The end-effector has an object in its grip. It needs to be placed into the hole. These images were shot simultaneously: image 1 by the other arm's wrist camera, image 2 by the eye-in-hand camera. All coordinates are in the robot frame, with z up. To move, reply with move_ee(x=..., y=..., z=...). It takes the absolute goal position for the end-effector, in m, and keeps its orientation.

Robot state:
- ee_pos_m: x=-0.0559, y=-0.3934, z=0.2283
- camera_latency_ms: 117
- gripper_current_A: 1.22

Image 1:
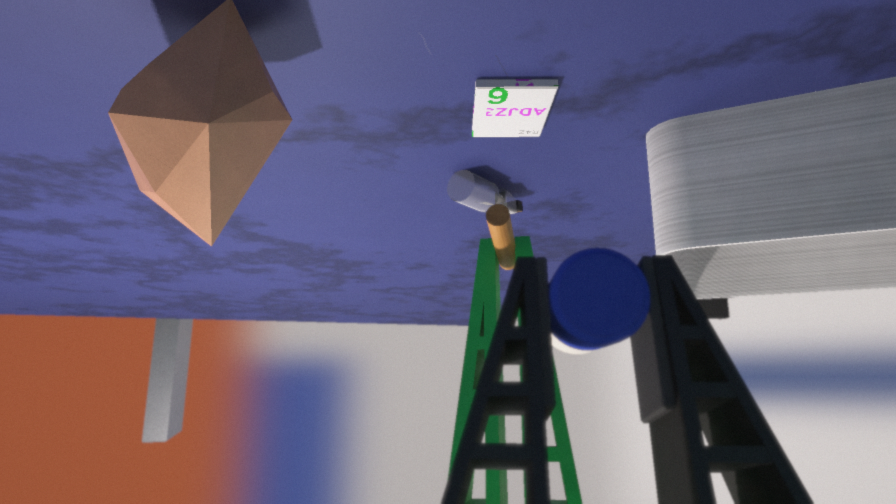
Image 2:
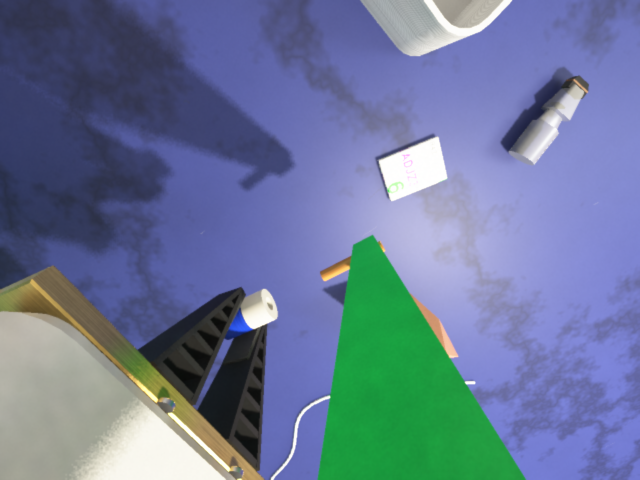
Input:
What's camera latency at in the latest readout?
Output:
117 ms

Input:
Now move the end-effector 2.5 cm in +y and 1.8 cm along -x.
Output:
move_ee(x=-0.0739, y=-0.3684, z=0.2283)
